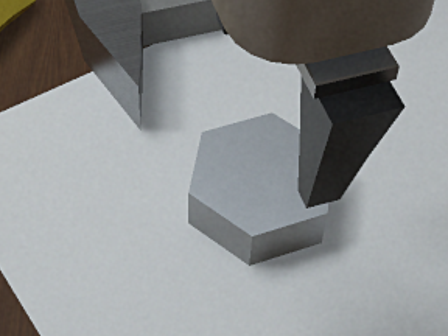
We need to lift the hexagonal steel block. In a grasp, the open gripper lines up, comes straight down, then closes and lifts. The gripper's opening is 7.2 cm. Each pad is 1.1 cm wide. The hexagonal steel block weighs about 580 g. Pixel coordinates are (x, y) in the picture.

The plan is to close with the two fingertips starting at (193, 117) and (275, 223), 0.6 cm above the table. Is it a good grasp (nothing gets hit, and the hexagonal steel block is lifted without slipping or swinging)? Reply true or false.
false
